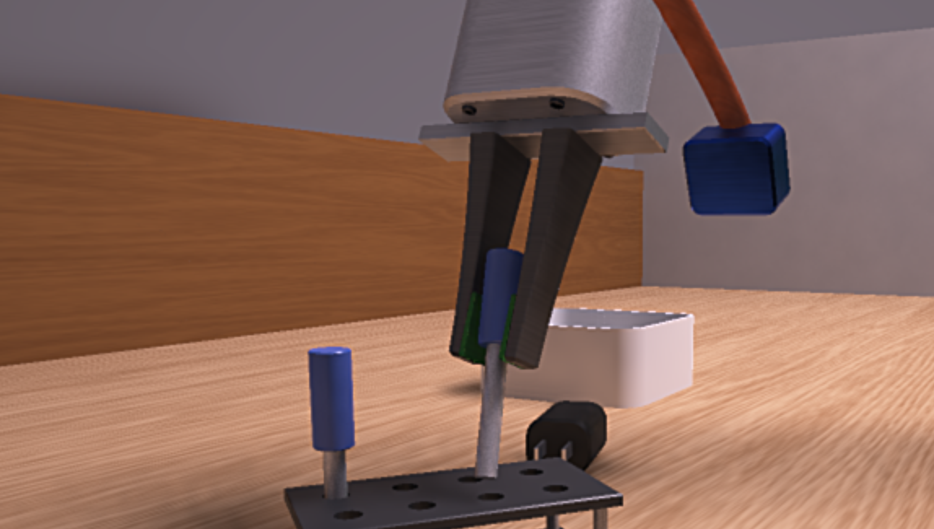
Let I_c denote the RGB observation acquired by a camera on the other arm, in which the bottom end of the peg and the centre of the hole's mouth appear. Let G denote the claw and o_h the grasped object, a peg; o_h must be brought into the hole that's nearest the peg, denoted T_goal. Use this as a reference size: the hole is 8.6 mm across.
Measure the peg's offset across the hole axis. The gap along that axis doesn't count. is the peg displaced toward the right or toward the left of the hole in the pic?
toward the left
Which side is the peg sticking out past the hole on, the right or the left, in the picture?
left
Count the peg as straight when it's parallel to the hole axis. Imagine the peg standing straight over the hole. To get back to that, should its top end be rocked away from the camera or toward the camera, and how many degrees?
Toward the camera, 20 degrees.
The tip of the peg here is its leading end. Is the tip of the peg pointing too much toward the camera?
Yes
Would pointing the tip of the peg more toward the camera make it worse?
Yes
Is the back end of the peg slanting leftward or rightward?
It slants rightward.
